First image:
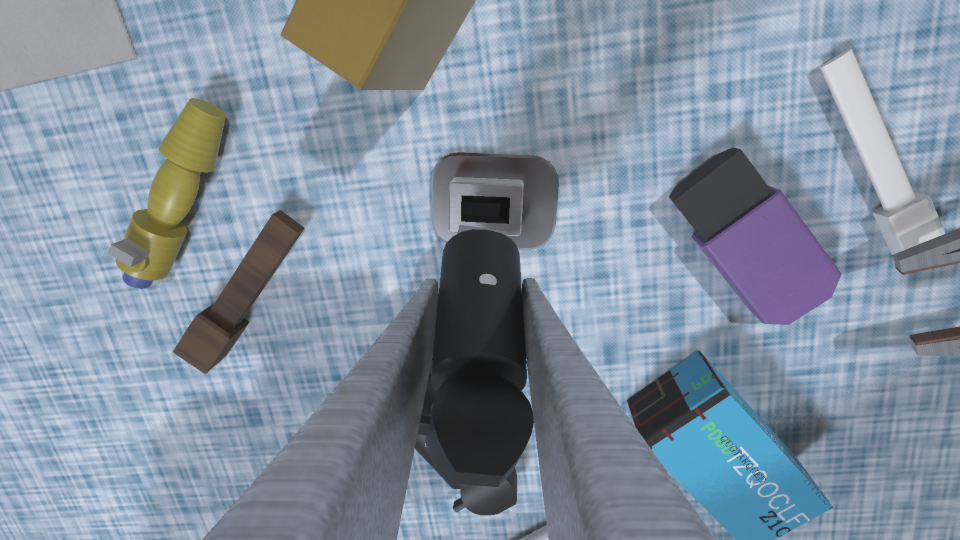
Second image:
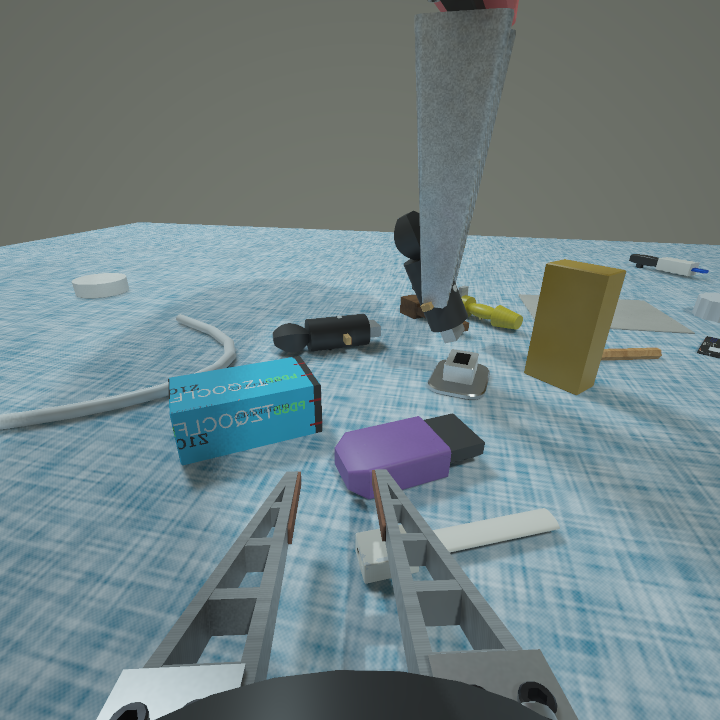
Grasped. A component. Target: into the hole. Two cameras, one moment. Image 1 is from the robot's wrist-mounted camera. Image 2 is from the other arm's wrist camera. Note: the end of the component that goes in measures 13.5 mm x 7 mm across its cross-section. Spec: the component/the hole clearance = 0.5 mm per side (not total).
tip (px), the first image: (481, 237)
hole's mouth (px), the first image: (485, 209)
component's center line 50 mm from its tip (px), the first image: (478, 395)
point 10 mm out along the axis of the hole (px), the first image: (482, 217)
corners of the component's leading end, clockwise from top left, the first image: (460, 224), (506, 231), (501, 248), (456, 242)
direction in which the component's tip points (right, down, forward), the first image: [0.01, -0.71, 0.70]
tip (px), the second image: (455, 336)
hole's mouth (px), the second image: (462, 358)
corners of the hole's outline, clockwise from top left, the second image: (456, 352), (471, 354), (467, 365), (452, 362)
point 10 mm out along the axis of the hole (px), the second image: (464, 341)
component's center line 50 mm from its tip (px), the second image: (419, 248)
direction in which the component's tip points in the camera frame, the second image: [0.42, 0.85, 0.31]
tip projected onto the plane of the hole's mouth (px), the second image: (452, 356)
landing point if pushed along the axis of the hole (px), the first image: (484, 226)
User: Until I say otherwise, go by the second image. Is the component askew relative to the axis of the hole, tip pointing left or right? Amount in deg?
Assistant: right, 26 degrees
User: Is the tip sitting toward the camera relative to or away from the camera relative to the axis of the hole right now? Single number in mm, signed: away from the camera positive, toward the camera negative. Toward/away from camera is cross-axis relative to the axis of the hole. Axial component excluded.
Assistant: 0.7
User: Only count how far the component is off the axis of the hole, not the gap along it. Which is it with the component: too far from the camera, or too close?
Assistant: Too far from the camera, 0.7 mm.
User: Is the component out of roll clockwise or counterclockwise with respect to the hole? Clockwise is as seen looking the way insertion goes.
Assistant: clockwise
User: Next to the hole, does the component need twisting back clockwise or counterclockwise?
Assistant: counterclockwise
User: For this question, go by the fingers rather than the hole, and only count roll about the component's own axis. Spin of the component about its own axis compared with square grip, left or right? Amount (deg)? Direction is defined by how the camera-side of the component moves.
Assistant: left, 12 degrees
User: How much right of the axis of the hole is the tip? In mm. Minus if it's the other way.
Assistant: -5.1
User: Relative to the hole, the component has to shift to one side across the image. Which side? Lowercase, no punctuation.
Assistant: right
